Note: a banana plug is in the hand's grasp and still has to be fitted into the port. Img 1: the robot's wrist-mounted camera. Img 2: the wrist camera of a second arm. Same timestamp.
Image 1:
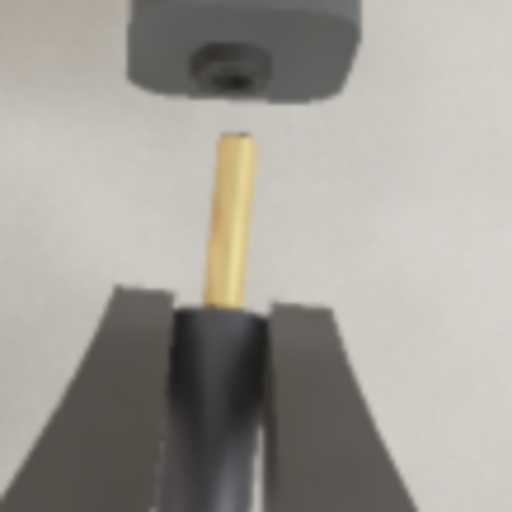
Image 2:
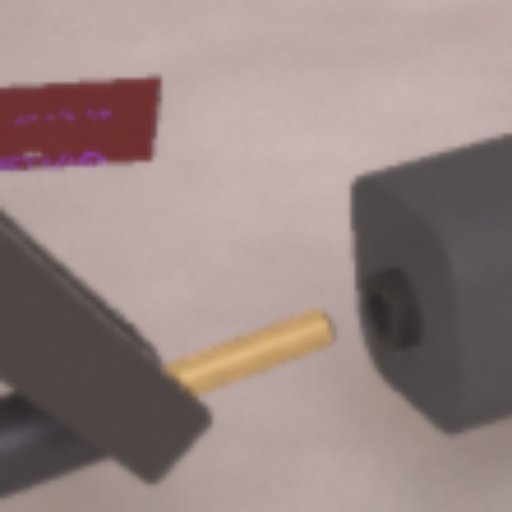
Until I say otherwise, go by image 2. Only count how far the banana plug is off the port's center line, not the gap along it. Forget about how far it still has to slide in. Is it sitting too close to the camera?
Yes
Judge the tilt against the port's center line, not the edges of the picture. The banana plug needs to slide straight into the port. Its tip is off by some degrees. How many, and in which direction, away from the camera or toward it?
5 degrees, toward the camera.
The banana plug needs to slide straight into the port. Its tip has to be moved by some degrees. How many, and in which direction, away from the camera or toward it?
5 degrees, away from the camera.
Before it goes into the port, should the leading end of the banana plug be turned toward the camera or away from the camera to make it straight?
away
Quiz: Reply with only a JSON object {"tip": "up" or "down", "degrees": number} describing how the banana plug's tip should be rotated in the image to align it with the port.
{"tip": "down", "degrees": 4}
